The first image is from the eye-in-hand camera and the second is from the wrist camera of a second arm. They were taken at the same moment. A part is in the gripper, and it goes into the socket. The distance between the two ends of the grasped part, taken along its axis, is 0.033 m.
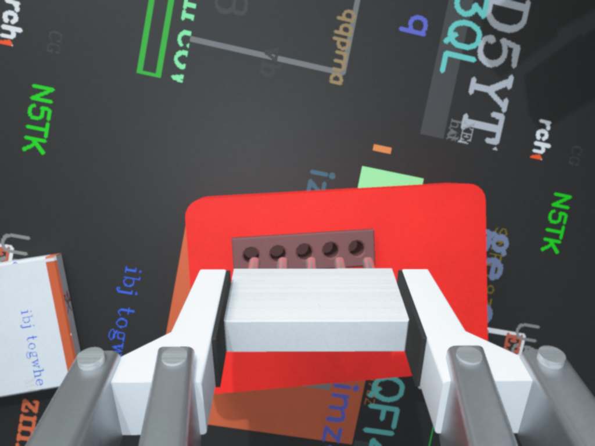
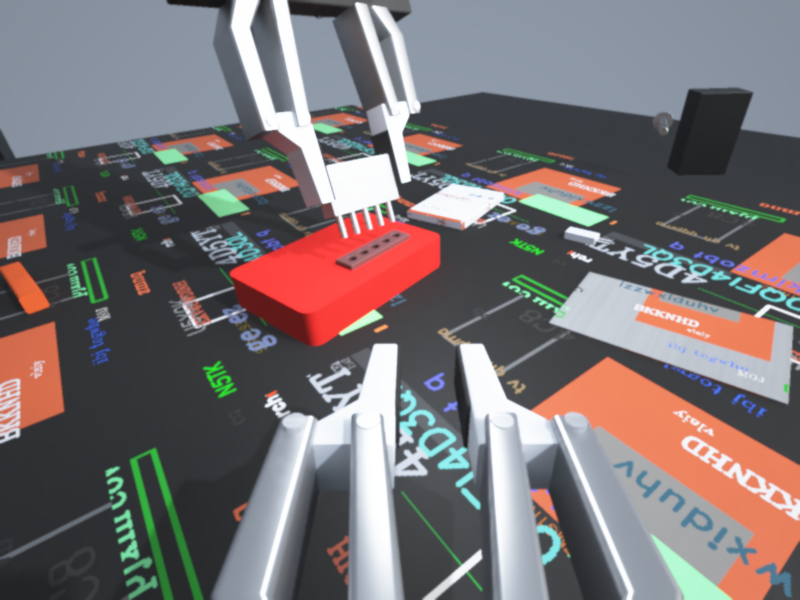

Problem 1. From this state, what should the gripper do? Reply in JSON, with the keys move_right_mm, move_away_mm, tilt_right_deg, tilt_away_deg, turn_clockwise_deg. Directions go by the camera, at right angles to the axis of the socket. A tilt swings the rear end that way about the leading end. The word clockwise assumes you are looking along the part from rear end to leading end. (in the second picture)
{"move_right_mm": 1.6, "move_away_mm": -0.4, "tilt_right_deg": 10, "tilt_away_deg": -19, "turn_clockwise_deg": -2}
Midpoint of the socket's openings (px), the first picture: (304, 252)
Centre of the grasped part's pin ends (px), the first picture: (311, 261)
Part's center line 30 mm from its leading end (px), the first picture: (315, 329)
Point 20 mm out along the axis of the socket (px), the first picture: (313, 264)
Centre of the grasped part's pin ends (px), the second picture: (369, 229)
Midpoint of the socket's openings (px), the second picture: (374, 246)
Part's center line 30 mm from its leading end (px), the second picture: (352, 167)
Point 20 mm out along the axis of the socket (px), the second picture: (370, 208)
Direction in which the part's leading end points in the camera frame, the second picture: [0.25, 0.93, 0.26]
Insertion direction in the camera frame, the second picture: [0.04, 0.83, 0.55]
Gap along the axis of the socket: 9 mm
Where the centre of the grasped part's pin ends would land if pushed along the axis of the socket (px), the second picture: (371, 245)
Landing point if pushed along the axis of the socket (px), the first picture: (307, 256)
